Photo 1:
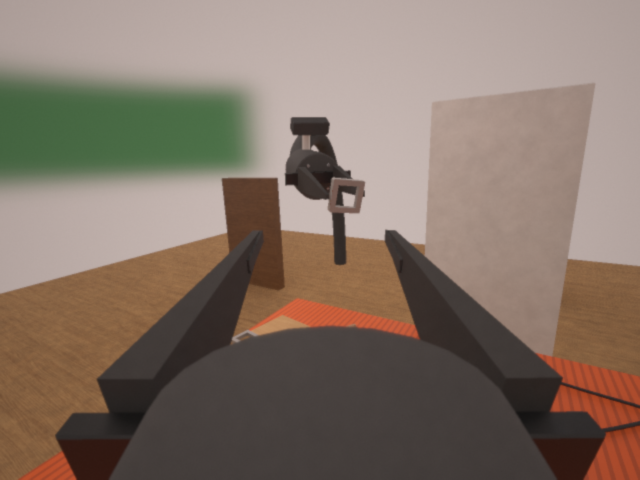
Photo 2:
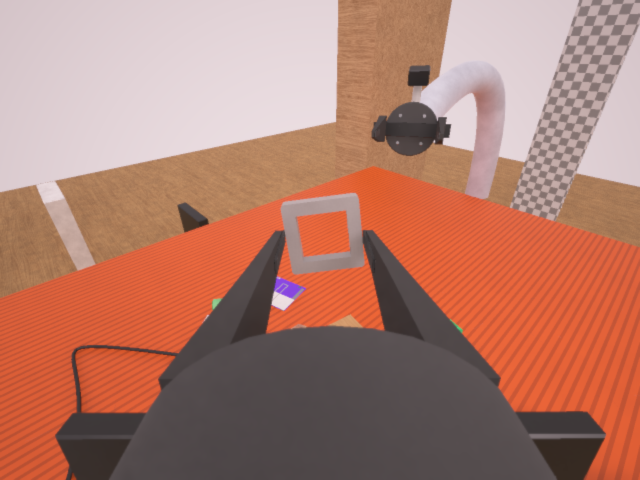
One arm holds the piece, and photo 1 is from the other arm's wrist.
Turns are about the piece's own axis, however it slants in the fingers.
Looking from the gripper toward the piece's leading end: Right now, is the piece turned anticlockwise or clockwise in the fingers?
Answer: Anticlockwise
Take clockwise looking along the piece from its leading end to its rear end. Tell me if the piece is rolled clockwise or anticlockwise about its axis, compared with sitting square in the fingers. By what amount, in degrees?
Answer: 7° clockwise
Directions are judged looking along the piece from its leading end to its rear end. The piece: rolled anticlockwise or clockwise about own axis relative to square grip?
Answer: Clockwise
